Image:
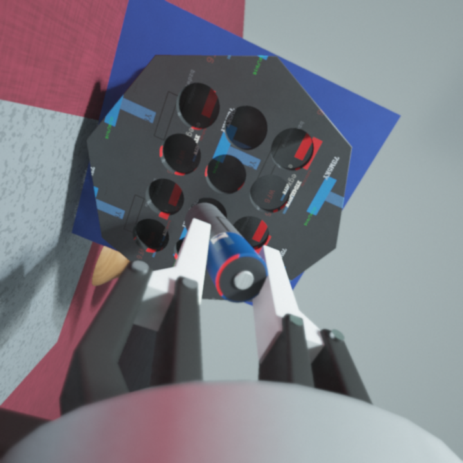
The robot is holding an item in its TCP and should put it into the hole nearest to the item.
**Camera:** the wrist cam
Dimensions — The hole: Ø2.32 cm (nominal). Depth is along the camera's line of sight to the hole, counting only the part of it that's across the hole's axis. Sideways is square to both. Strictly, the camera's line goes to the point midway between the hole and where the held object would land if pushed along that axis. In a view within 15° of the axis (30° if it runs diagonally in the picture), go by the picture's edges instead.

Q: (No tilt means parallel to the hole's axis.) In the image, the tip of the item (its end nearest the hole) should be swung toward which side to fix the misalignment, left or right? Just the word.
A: right

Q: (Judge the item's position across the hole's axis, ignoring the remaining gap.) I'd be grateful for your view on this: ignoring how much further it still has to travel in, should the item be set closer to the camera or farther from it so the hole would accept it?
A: farther

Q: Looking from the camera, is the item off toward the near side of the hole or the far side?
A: Near side

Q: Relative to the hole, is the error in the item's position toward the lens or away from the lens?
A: Toward the lens

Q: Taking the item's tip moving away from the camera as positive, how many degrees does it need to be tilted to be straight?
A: -11°

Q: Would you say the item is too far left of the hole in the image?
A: Yes

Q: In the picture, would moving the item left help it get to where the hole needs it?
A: No

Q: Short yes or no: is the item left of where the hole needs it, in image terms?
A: Yes
